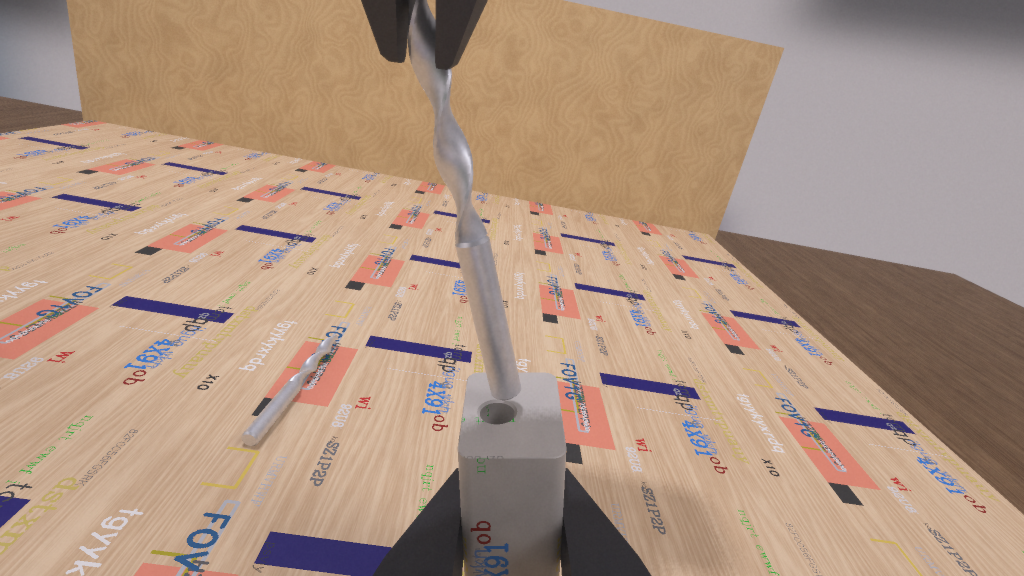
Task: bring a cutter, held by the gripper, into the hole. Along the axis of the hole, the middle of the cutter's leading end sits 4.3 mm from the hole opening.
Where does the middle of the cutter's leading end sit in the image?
(506, 392)

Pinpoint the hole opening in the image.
(497, 411)

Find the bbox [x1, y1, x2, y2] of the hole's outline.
[479, 400, 514, 422]

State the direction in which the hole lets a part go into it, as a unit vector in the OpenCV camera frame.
[0.00, 0.91, 0.41]

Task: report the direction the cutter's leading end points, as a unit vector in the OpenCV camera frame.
[0.18, 0.90, 0.40]

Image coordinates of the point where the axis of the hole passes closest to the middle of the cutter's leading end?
(497, 397)

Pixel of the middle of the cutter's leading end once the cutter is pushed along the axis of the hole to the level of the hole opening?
(506, 406)

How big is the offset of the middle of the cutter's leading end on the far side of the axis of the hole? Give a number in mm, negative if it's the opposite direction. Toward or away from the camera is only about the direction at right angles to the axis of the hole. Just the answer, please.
1.9

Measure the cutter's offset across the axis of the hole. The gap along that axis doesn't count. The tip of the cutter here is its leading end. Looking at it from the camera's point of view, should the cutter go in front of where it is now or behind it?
front

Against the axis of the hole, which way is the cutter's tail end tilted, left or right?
Left

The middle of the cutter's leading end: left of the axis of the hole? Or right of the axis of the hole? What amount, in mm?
Right, 2.5 mm

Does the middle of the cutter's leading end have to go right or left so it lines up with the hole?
Left
